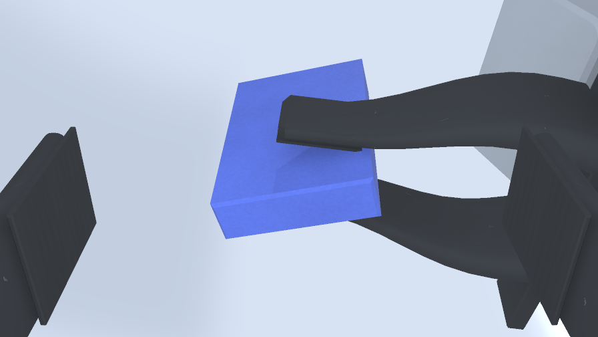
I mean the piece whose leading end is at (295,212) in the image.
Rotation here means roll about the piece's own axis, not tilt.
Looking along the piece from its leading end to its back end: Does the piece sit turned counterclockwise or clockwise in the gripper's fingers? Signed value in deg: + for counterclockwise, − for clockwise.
19
